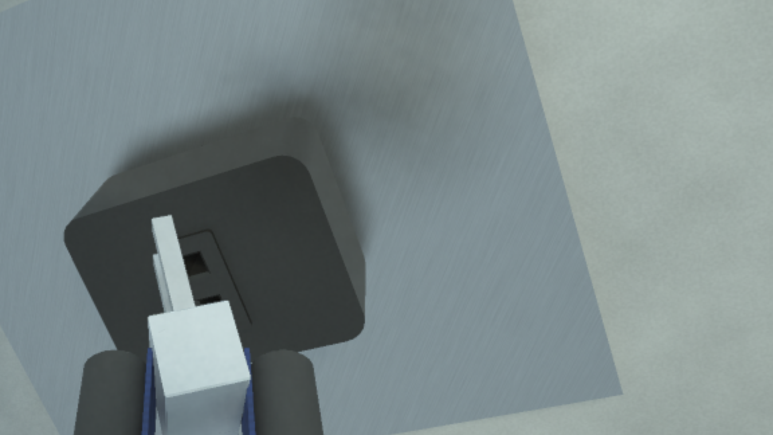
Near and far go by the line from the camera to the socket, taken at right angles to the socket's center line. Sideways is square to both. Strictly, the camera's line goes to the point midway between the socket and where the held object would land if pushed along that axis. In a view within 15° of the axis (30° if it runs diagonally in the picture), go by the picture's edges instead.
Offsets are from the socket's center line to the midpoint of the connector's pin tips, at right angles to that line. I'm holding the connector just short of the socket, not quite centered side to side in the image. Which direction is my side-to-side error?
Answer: Leftward.
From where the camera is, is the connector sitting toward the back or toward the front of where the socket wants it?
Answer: front
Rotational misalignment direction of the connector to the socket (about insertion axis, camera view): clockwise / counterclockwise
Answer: clockwise
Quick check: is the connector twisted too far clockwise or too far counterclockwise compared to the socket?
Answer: clockwise
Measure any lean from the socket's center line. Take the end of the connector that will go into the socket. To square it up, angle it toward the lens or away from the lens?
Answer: Away from the lens
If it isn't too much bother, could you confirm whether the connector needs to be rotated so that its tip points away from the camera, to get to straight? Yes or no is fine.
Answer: Yes
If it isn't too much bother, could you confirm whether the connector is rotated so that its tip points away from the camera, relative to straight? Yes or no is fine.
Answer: No
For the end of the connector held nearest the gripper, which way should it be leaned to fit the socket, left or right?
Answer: left
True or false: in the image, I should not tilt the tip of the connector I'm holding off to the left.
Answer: True
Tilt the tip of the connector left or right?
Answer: Right
